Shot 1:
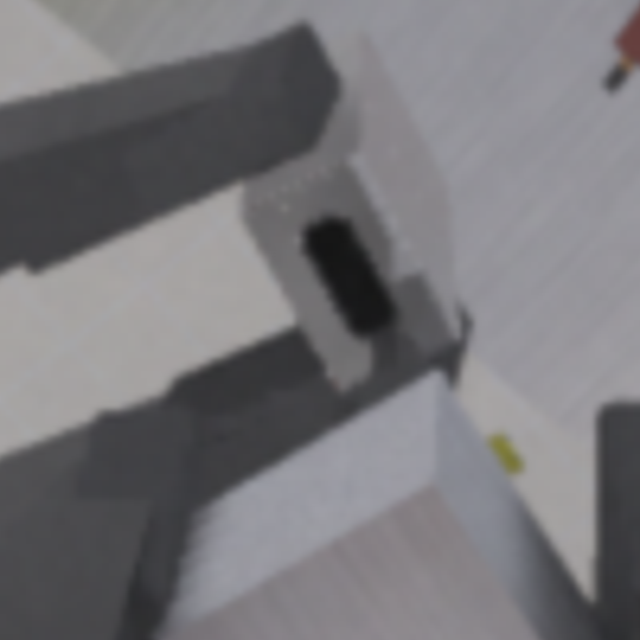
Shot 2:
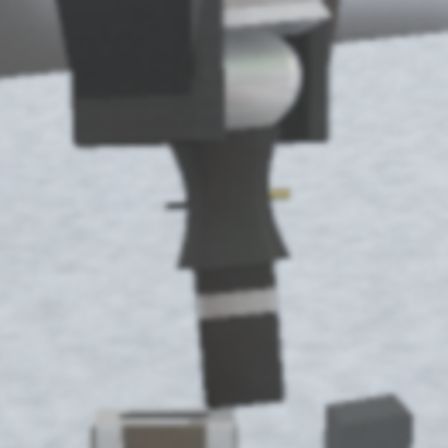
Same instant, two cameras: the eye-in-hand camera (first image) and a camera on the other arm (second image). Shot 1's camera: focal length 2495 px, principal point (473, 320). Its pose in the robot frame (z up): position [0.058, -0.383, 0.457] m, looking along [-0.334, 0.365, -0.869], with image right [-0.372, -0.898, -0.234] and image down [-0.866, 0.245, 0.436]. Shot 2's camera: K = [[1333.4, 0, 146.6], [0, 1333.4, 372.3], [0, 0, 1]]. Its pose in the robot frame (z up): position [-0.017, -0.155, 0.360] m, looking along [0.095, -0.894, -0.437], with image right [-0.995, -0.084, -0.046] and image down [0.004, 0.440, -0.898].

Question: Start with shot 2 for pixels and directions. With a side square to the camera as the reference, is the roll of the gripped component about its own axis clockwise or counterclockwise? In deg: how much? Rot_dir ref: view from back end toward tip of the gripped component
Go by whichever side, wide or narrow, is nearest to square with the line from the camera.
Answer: Counterclockwise, 8°
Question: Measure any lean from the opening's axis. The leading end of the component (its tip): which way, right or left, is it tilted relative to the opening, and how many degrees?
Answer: Right, 4°
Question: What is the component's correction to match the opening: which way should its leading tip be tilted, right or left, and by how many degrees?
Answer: Left, 4 degrees
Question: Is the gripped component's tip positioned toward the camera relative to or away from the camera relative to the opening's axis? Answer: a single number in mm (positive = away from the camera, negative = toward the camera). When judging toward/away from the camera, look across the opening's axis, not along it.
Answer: +1.2
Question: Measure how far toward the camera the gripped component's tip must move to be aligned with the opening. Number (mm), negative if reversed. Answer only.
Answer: +1.2
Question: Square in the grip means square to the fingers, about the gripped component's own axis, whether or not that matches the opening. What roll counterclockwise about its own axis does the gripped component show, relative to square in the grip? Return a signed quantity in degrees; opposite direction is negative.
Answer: +32
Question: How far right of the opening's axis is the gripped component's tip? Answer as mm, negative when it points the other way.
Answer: +10.1
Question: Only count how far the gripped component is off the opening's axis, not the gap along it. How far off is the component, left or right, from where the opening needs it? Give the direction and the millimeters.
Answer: 10.1 mm right
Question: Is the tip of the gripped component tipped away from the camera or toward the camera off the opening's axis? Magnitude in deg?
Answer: 0°
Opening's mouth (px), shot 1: (350, 279)
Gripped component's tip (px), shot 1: (417, 383)
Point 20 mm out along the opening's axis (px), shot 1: (347, 369)
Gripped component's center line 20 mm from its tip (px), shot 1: (413, 466)
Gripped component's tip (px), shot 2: (245, 404)
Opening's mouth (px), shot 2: (164, 415)
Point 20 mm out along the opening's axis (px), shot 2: (161, 255)
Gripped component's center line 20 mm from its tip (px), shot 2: (231, 245)
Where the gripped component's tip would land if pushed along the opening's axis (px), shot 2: (245, 412)
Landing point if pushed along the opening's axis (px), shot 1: (417, 378)
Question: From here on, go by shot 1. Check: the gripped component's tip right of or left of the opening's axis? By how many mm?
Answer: Right, 5.4 mm
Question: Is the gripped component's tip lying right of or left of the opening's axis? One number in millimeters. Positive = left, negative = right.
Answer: -5.4
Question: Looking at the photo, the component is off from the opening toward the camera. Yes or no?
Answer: No
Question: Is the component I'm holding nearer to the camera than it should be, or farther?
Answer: It's farther than it should be.
